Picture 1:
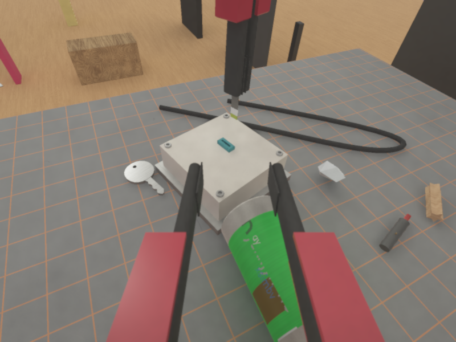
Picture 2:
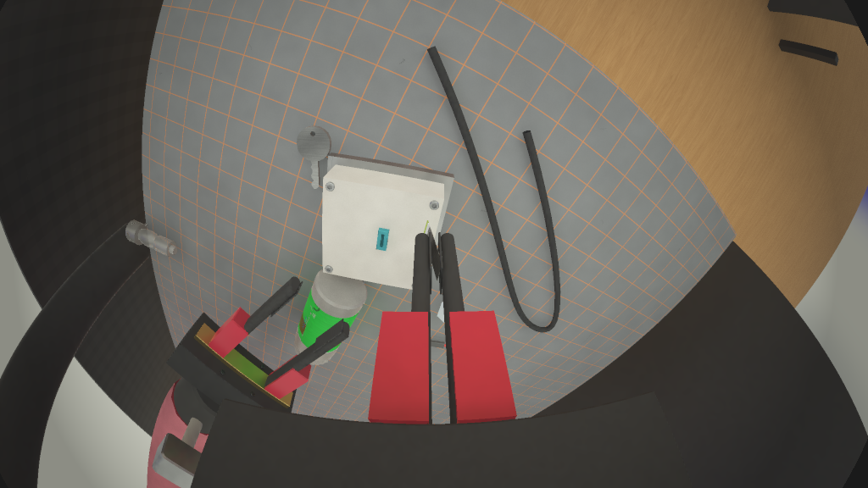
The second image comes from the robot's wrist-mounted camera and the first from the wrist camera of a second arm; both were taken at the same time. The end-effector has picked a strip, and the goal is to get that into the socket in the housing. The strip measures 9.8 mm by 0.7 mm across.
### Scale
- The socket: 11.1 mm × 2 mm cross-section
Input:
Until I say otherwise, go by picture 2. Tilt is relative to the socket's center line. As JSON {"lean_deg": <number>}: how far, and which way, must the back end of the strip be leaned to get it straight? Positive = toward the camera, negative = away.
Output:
{"lean_deg": -9}

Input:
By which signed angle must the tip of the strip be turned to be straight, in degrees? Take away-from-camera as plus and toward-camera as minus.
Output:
-9°

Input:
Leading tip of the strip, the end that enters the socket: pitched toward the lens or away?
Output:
Away

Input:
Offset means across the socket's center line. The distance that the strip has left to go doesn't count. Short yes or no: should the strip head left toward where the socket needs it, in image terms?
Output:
Yes

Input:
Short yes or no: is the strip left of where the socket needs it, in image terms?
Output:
No

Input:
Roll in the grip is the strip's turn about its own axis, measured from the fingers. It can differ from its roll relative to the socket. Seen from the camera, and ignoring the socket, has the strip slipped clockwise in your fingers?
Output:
Yes

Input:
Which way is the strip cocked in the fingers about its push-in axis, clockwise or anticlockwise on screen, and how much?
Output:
clockwise, 15°

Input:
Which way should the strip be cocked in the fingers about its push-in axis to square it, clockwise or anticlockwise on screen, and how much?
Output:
anticlockwise, 15°

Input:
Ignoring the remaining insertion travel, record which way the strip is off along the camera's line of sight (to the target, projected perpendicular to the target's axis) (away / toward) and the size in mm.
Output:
Toward, 21 mm

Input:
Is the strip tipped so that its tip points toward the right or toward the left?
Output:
Its tip points toward the left.
